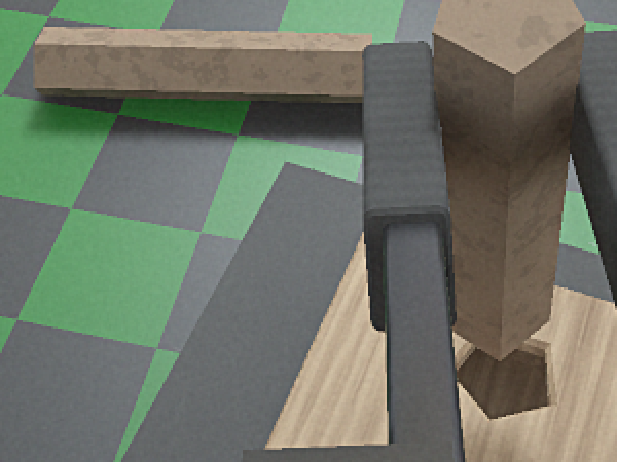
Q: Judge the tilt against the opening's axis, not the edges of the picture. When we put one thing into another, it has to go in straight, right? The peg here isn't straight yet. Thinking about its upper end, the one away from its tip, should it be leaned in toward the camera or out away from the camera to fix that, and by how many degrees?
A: Out away from the camera, 14.3 degrees.
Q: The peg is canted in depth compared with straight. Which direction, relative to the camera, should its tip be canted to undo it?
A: Toward the camera
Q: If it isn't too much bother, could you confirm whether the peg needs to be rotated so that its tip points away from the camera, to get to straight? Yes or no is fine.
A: No
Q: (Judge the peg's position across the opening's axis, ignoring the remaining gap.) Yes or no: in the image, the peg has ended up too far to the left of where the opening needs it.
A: Yes
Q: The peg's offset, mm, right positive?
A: -3.2 mm
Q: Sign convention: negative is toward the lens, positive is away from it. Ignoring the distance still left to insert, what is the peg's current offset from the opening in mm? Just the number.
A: -1.6
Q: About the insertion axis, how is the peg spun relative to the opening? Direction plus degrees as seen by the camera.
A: CCW 21.4°
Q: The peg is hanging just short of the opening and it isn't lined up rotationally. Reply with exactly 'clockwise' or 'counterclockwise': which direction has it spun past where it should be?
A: counterclockwise
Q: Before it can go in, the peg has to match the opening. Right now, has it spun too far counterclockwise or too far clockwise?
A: counterclockwise
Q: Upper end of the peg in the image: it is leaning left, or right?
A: left
